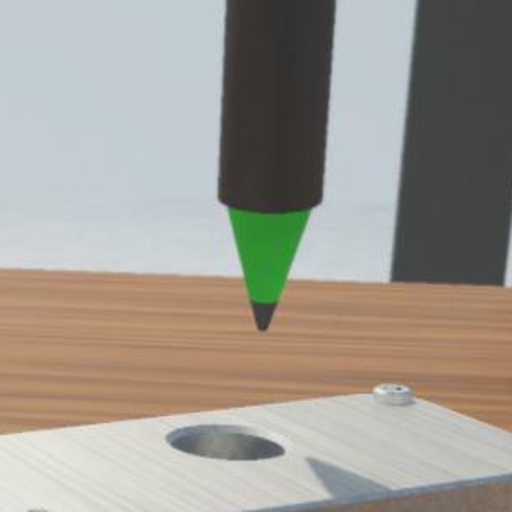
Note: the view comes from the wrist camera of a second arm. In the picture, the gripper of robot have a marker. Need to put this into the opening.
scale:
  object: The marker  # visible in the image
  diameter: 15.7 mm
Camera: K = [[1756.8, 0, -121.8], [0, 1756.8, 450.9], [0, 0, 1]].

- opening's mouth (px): (228, 441)
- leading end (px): (262, 329)
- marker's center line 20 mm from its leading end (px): (269, 206)
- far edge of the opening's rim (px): (230, 426)
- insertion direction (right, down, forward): [-0.01, 0.96, 0.30]
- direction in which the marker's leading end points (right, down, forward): [0.04, 0.91, 0.42]
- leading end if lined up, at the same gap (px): (235, 339)
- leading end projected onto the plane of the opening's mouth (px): (255, 429)
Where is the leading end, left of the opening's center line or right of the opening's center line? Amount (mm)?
3.9 mm right
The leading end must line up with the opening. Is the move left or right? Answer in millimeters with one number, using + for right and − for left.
-3.9
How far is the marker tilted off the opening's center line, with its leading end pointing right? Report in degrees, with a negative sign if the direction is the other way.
1
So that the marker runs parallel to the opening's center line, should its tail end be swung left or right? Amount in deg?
1 degree right
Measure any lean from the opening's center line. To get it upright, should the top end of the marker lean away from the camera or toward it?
away
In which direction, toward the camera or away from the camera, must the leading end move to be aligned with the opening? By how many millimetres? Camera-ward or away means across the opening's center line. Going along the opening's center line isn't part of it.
8.1 mm toward
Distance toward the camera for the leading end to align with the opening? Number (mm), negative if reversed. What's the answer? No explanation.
8.1
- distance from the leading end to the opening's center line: 9.0 mm
